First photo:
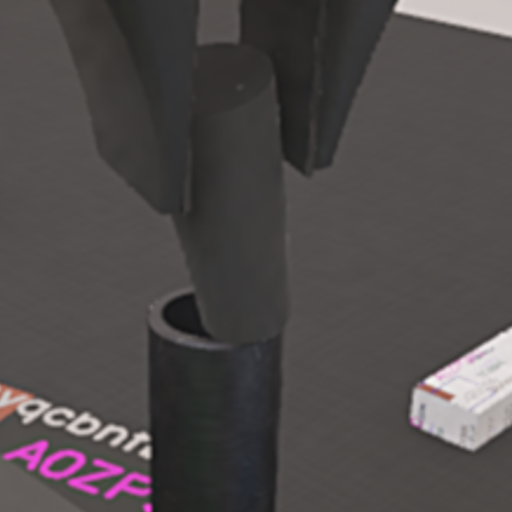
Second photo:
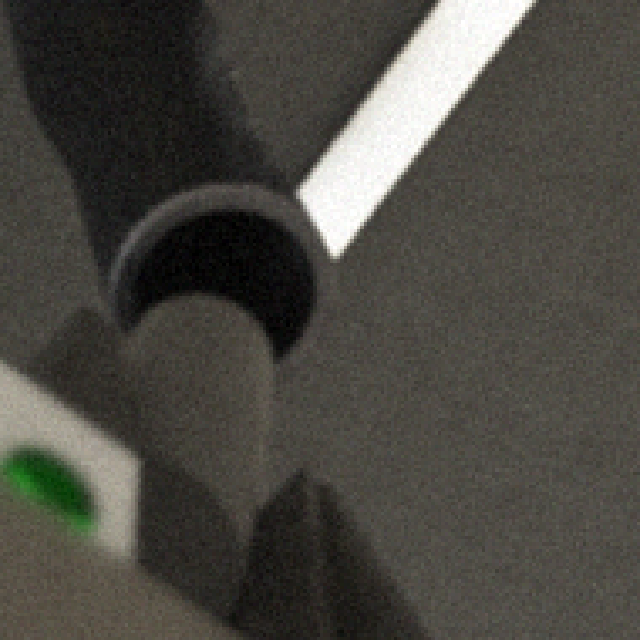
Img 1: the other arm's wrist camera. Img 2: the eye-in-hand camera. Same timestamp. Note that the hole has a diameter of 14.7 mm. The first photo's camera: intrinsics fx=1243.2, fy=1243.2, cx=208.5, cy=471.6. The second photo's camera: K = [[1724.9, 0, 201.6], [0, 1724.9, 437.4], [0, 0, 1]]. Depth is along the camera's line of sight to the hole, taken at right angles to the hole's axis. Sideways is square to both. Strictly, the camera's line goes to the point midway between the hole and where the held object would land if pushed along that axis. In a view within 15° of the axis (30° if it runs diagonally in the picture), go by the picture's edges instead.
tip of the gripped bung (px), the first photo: (246, 313)
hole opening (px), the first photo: (216, 313)
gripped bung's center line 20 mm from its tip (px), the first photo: (224, 183)
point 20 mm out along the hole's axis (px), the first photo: (219, 165)
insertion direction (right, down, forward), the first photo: [-0.02, 0.84, 0.55]
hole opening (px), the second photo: (225, 297)
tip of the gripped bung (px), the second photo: (200, 364)
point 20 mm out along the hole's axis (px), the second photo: (274, 410)
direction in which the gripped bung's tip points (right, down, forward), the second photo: [0.14, -0.39, 0.91]
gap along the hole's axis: 2 mm
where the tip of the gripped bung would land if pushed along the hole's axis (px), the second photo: (196, 355)
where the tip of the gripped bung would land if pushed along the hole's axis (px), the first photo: (246, 326)
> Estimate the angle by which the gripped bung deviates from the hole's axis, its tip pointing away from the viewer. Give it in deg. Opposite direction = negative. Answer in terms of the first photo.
15
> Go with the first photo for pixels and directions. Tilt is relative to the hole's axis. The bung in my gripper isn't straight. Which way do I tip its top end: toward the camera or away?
Away from the camera.
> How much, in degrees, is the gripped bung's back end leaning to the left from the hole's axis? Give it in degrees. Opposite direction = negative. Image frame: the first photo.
9
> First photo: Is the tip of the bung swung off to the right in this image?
Yes.
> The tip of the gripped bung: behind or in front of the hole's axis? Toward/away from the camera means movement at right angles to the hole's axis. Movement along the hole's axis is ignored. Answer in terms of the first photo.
in front
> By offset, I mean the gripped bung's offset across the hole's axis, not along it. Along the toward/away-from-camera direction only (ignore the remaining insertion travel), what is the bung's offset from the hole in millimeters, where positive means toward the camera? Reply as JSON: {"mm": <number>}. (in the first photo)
{"mm": 4}
